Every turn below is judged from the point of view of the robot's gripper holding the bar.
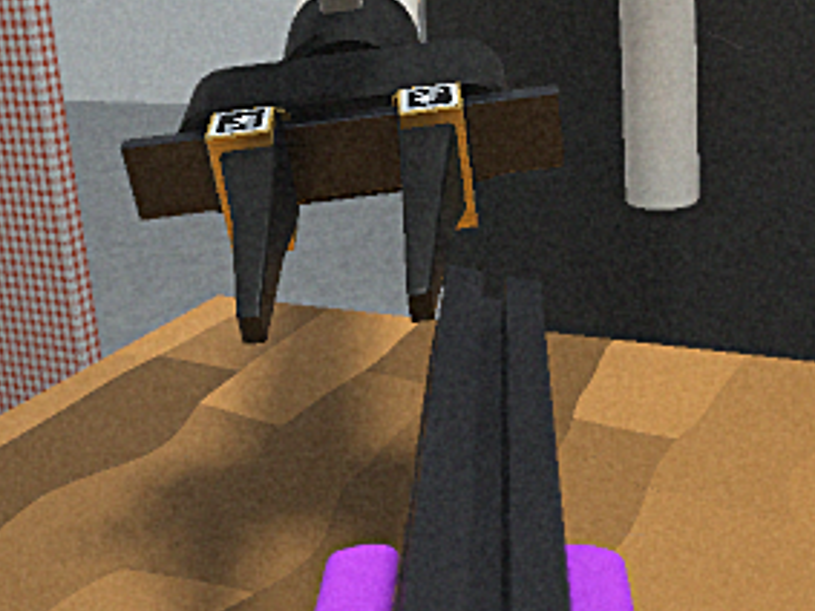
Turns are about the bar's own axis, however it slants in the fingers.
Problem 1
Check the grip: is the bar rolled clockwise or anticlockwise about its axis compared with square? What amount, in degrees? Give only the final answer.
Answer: Clockwise, 12°
